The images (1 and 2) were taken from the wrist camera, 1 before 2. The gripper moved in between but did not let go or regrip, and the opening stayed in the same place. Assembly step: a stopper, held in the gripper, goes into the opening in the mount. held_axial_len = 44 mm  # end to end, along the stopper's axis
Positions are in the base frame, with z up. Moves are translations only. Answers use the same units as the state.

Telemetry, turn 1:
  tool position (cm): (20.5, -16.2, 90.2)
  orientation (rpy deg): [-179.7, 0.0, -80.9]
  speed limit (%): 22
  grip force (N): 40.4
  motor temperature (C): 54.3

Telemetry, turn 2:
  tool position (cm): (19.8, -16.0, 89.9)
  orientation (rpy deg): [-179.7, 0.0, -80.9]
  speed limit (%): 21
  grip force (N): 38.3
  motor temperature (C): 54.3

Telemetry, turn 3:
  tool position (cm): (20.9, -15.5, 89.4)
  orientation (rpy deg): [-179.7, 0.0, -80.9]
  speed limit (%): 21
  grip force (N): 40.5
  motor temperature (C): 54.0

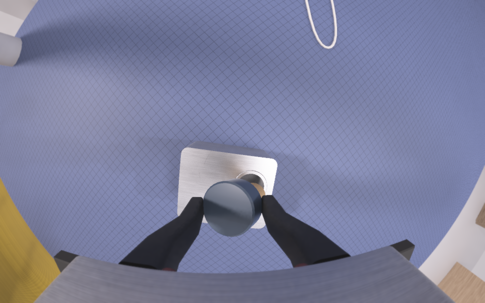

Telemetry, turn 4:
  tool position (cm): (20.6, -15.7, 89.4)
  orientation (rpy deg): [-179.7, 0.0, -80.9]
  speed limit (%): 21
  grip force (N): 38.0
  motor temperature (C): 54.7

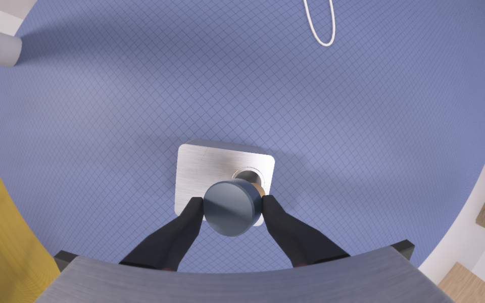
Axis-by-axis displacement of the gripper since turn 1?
(0.1, 0.5, -0.8)
